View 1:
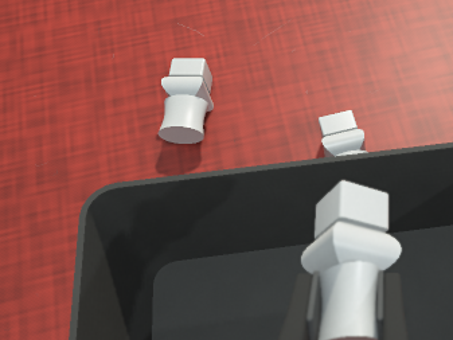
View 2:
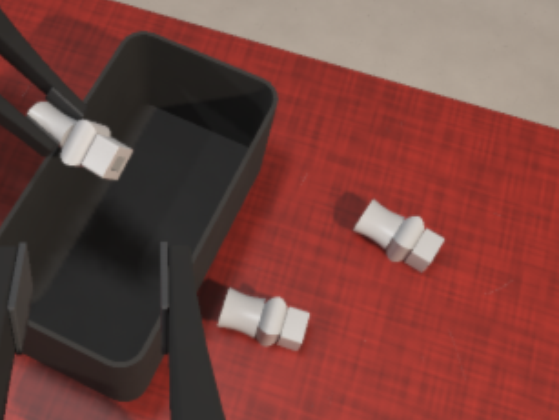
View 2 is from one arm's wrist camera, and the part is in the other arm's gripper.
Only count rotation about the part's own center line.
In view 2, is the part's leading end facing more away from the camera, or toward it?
Toward

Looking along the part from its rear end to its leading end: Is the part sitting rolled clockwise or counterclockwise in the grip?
Clockwise

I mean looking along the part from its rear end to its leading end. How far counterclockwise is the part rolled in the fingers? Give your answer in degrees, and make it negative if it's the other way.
-31
